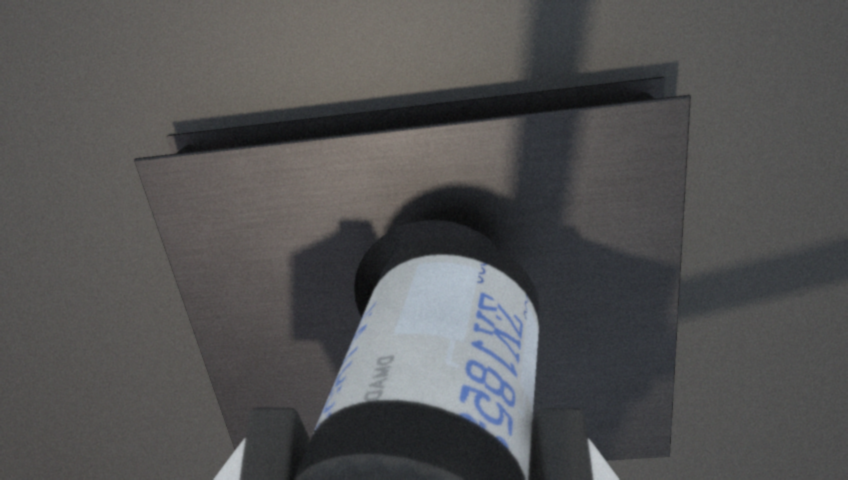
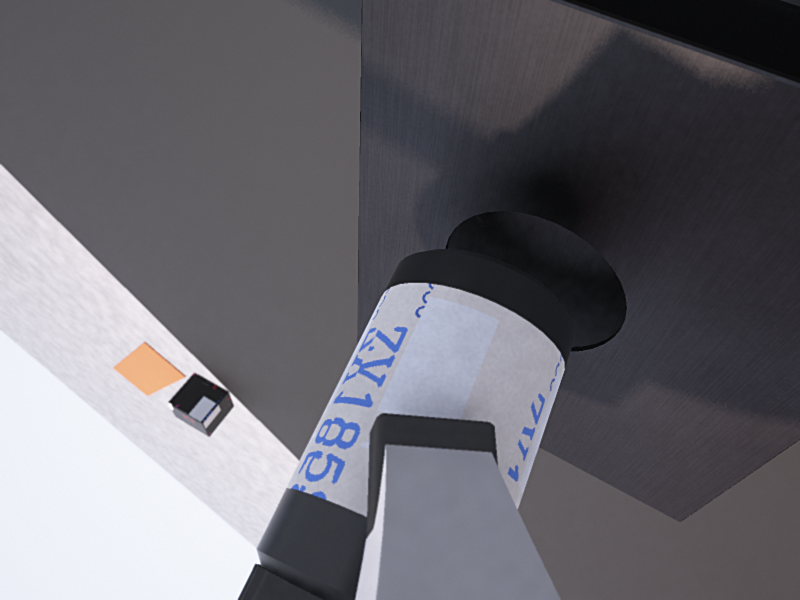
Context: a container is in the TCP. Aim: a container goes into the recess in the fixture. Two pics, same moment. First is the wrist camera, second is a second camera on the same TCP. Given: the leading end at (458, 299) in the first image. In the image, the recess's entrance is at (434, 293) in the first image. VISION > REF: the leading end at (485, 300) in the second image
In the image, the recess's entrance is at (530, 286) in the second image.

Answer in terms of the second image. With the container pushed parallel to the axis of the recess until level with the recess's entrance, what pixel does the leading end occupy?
(511, 256)
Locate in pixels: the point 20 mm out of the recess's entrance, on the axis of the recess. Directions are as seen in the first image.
(432, 336)
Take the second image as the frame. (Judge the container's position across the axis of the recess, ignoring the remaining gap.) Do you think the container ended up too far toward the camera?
Yes
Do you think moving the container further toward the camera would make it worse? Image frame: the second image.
Yes
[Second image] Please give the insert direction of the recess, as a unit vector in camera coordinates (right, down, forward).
[0.49, -0.69, 0.54]
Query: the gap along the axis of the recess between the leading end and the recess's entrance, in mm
14.0
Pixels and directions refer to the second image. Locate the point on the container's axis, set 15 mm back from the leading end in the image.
(459, 362)
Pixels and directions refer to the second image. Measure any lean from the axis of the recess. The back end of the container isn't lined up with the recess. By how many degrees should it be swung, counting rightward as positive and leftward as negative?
-7.3°
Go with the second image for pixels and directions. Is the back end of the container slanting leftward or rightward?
It slants rightward.
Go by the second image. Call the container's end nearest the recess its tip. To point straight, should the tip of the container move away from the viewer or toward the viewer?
away
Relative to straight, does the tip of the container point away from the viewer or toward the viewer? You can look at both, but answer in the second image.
toward
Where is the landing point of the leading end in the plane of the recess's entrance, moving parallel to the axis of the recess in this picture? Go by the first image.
(457, 271)
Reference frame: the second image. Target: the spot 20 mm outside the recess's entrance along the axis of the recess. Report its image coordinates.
(493, 351)
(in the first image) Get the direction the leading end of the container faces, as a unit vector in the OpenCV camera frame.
[0.20, -0.55, 0.81]
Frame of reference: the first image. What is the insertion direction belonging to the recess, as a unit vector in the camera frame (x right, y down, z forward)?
[0.04, -0.44, 0.90]
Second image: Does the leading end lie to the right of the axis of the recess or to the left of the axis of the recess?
left
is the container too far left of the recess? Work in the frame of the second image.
yes
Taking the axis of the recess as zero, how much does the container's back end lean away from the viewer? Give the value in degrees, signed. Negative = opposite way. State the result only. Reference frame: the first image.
7.5
